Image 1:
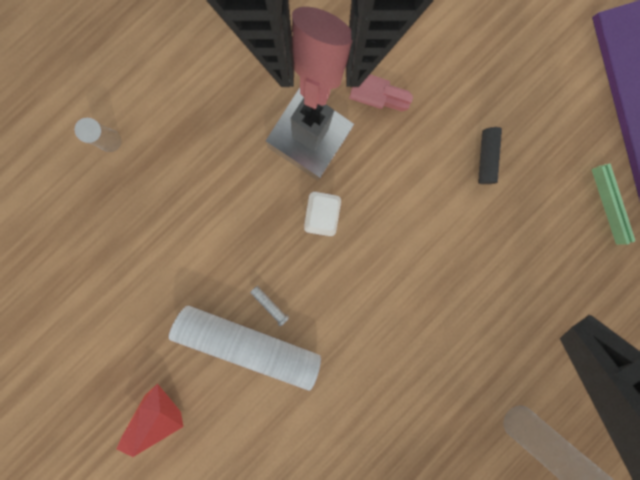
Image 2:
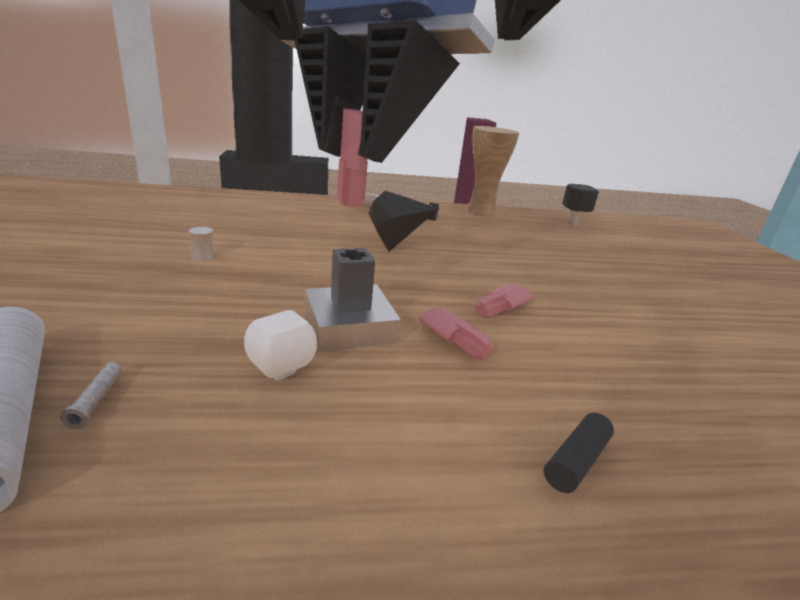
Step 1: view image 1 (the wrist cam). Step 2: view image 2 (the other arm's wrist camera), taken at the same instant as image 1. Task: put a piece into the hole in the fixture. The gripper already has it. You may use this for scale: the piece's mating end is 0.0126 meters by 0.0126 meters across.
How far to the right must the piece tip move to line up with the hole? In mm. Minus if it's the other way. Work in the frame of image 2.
3

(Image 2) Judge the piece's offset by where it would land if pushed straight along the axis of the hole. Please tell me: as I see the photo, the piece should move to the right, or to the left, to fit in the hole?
To the right

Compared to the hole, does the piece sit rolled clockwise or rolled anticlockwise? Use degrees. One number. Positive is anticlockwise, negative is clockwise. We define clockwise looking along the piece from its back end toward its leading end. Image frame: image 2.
11.2

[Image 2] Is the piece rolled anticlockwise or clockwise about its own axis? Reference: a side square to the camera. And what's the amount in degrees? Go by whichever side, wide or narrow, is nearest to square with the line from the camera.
anticlockwise, 26.5°

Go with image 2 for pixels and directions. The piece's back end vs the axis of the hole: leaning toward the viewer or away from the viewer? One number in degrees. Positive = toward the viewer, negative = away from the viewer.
-1.8

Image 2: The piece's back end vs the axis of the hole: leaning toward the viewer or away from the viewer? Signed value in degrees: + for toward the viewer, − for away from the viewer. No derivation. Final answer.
-1.8

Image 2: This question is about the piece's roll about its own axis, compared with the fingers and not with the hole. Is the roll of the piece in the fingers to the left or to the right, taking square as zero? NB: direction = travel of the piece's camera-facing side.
left

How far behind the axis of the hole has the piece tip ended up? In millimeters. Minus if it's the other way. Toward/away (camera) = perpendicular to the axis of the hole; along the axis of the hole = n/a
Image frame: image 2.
-2

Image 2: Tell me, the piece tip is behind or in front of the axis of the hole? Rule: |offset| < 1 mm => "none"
in front
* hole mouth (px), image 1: (312, 114)
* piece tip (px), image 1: (314, 97)
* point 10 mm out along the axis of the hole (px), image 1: (313, 106)
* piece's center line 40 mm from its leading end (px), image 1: (321, 33)
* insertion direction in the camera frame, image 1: [-0.08, -0.03, 1.00]
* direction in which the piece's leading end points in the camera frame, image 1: [-0.08, 0.00, 1.00]
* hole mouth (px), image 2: (353, 254)
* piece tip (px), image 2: (350, 204)
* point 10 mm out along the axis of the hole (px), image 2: (354, 236)
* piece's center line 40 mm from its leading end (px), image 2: (356, 118)
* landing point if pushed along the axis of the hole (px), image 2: (347, 256)
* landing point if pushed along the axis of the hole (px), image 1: (311, 120)
